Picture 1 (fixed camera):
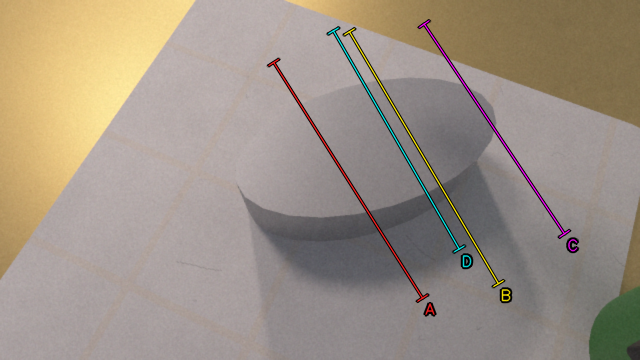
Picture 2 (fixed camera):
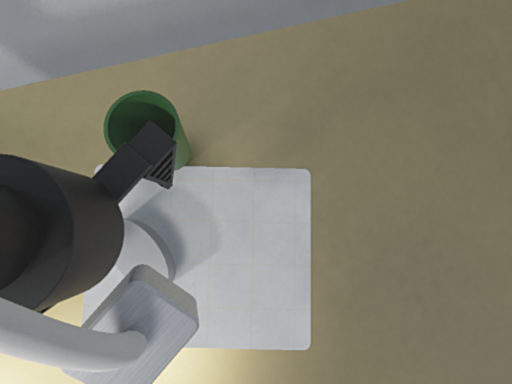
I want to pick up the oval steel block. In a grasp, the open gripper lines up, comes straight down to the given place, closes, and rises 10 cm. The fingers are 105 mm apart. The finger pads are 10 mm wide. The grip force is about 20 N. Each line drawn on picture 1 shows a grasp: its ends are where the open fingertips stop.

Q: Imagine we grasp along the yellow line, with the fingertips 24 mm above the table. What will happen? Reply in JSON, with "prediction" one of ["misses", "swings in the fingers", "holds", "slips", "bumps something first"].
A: {"prediction": "holds"}
